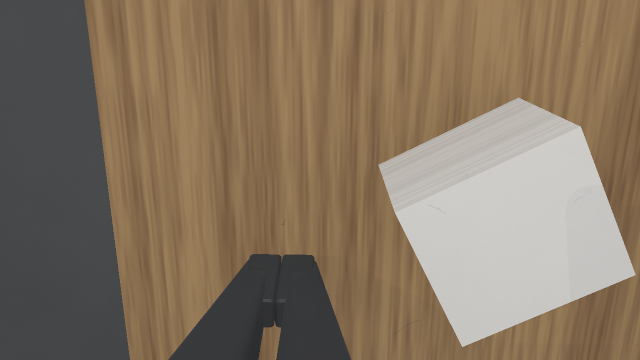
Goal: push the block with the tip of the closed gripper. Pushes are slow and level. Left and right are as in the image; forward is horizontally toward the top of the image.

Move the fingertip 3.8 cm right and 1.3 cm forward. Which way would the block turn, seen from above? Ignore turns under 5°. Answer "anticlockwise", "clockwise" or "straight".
straight
